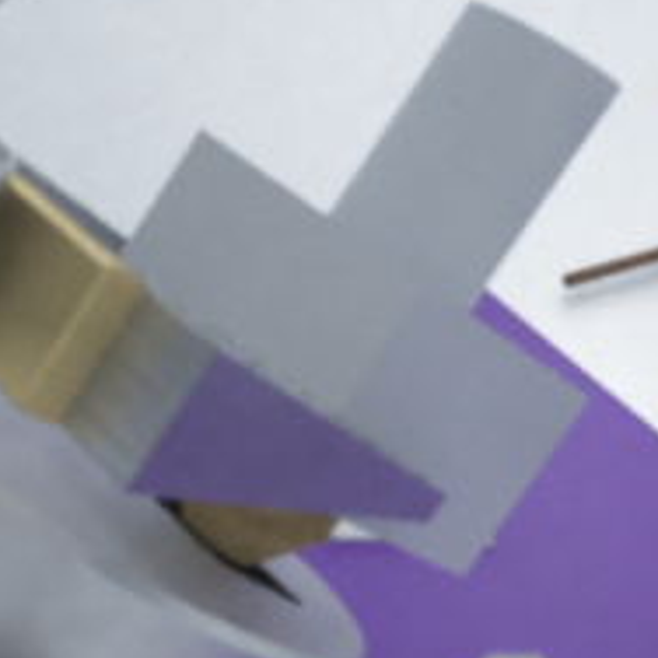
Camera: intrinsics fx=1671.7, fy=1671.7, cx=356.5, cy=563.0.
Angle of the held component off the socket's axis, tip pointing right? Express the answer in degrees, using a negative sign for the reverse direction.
0
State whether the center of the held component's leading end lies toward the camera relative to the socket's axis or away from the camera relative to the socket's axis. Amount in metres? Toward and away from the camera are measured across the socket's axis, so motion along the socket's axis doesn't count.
Can't tell exactly from this view: somewhere between 0.0090 m toward and 0.0030 m away. I'd look again from closer, or from another side.
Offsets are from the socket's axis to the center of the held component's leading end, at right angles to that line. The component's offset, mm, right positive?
-1.3 mm
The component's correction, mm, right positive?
1.3 mm
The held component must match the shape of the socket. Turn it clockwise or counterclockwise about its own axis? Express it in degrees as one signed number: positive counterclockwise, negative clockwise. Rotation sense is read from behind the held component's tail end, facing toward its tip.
3
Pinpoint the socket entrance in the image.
(217, 540)
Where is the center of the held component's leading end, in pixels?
(209, 537)
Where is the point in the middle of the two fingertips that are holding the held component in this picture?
(314, 406)
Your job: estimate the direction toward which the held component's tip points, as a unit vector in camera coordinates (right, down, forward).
[-0.56, 0.81, 0.16]
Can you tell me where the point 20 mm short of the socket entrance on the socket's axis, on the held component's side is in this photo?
(285, 440)
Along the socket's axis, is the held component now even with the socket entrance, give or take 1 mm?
Yes
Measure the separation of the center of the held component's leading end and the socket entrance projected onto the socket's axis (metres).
0.0002
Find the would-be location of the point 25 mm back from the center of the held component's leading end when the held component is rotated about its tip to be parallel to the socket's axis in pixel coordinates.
(296, 409)
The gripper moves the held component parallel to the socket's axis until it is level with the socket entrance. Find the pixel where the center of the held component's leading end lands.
(209, 538)
